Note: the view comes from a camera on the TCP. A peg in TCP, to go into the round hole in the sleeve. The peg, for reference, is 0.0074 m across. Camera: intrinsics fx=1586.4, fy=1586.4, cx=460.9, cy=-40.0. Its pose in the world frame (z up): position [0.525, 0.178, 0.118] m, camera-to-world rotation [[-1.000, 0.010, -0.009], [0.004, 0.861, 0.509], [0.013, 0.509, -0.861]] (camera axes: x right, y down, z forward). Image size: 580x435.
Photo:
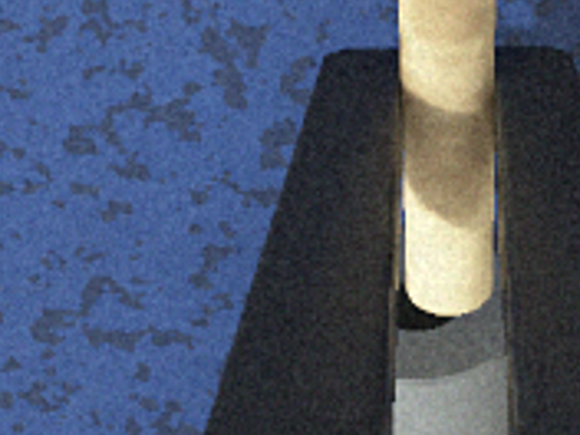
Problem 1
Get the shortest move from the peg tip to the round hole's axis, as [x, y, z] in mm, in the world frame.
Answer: [2.8, 0.0, -3.2]
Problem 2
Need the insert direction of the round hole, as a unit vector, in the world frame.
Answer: [0.00, 1.00, 0.00]
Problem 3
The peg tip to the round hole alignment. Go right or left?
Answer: Left
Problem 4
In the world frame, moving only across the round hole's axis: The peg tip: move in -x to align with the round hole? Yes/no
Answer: No
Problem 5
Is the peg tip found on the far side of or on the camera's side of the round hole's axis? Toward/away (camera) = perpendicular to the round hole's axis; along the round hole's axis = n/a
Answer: Camera's side
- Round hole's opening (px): [417, 299]
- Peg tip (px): [449, 287]
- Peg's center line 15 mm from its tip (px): [448, 147]
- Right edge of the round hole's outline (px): [462, 298]
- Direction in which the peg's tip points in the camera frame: [0.00, 0.86, 0.51]
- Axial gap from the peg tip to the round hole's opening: 4 mm
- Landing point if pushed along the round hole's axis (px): [450, 324]
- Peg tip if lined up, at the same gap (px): [416, 263]
